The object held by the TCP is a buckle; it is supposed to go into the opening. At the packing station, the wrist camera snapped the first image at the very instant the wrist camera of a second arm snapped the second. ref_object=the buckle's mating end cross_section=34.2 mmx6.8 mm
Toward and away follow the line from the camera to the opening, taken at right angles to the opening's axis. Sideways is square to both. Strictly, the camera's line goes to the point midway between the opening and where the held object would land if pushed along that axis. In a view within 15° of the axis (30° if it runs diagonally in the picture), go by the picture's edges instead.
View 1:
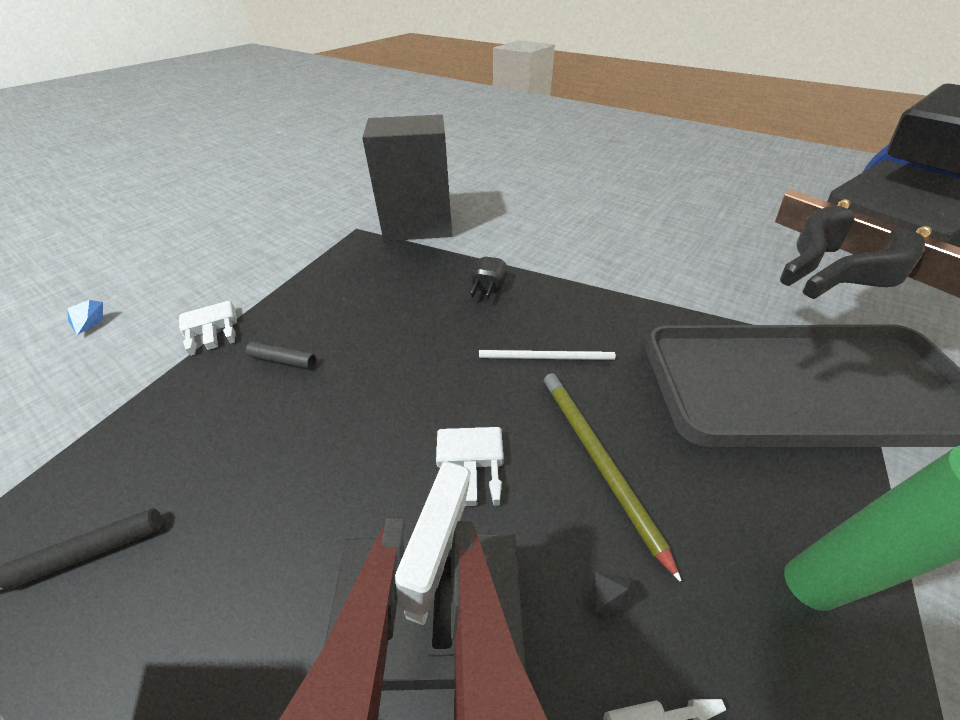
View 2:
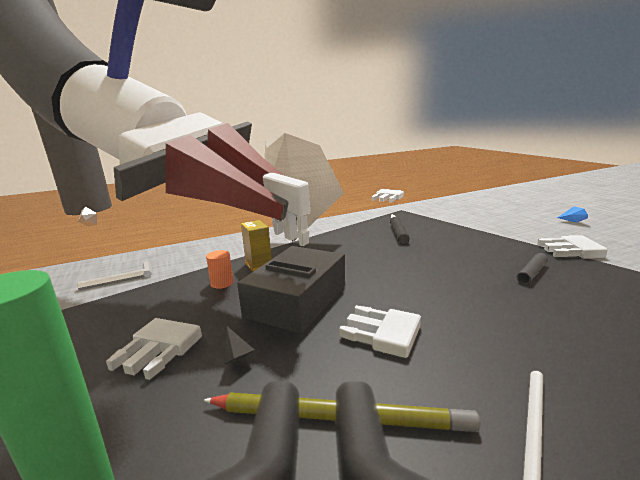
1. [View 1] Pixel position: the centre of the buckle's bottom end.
(431, 575)
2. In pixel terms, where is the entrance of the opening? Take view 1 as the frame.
(443, 595)
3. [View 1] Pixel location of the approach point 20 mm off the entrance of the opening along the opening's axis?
(439, 579)
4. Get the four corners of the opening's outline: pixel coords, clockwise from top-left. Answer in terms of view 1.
(436, 550), (454, 549), (452, 648), (431, 649)
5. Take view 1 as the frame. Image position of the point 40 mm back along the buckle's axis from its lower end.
(436, 526)
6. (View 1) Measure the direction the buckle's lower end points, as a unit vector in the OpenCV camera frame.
[-0.11, 0.71, 0.69]
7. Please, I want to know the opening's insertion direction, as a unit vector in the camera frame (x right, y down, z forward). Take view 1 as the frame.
[0.02, 0.69, 0.72]
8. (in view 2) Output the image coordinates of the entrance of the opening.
(290, 266)
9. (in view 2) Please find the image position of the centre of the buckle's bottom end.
(291, 238)
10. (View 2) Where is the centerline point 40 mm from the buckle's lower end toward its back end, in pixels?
(285, 186)
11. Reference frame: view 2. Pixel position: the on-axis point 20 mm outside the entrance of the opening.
(288, 241)
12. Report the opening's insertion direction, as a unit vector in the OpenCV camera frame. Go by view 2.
[0.04, 0.93, 0.35]
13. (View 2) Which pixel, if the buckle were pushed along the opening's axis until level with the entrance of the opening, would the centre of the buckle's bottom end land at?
(293, 265)
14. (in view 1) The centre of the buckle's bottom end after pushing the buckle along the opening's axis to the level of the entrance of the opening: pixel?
(437, 592)
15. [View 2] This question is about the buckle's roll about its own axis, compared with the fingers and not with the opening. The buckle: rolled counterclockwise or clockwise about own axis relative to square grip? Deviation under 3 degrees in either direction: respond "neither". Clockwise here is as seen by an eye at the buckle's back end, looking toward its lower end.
Clockwise
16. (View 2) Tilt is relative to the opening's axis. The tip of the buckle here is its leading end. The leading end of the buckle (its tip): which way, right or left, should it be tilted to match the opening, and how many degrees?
Left, 2°
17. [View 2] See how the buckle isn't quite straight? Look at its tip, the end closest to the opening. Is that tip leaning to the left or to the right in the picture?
Right
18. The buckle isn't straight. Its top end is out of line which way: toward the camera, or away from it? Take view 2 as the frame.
toward
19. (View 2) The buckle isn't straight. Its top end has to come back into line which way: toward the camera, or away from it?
away
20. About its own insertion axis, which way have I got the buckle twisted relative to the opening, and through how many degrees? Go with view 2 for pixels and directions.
Clockwise, through 18 degrees.
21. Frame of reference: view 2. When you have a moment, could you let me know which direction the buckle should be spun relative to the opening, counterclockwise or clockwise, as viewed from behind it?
Counterclockwise
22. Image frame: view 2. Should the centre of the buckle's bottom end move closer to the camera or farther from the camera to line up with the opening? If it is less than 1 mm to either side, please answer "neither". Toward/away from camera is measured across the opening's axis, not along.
Closer
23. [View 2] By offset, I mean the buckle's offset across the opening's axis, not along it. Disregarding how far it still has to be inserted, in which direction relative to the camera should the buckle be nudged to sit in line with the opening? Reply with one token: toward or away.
toward
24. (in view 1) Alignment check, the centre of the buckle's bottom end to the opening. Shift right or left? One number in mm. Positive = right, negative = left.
2.1
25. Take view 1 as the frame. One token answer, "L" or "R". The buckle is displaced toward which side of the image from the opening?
L
